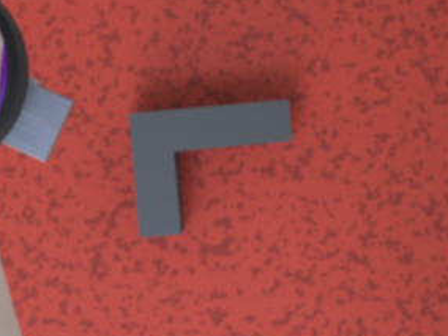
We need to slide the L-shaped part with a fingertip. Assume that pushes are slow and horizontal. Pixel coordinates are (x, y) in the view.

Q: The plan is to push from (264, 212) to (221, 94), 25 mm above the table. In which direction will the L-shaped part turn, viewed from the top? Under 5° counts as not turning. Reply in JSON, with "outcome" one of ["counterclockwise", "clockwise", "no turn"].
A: {"outcome": "counterclockwise"}

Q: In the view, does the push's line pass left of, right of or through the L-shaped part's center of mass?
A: Right of it

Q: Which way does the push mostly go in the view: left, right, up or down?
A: up
